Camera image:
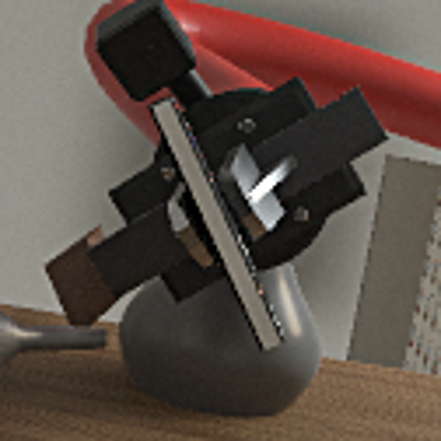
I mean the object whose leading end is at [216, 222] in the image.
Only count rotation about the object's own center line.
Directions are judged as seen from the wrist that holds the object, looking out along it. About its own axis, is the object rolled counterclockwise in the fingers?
Yes

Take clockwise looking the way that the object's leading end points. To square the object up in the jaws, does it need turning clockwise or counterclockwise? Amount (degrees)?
Clockwise, 6.0°
